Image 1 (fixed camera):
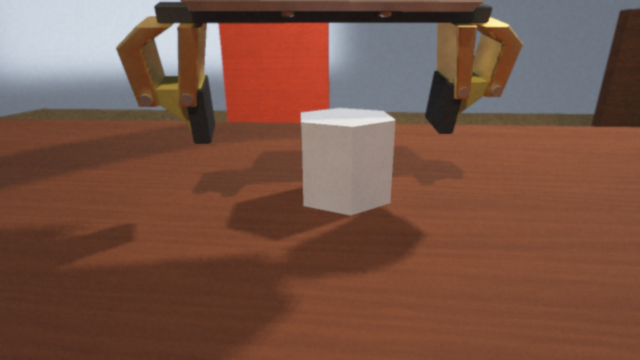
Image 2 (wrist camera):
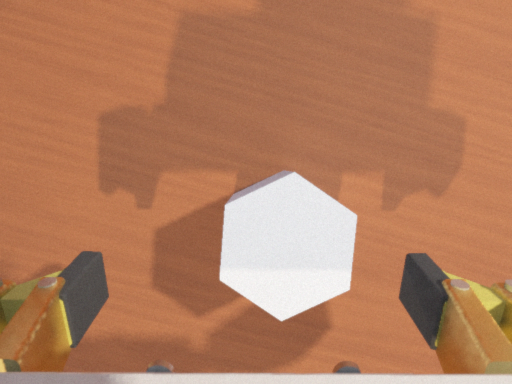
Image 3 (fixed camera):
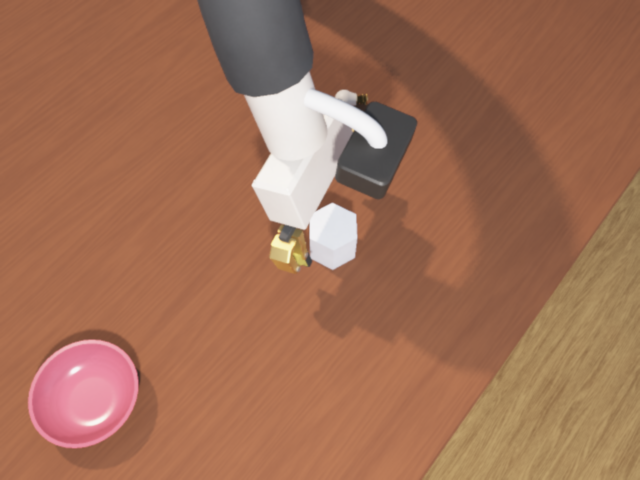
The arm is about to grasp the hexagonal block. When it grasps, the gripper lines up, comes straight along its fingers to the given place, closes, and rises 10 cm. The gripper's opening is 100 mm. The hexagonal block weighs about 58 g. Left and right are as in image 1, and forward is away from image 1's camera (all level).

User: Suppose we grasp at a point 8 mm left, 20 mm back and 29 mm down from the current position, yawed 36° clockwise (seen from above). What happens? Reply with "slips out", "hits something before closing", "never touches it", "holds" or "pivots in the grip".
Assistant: never touches it
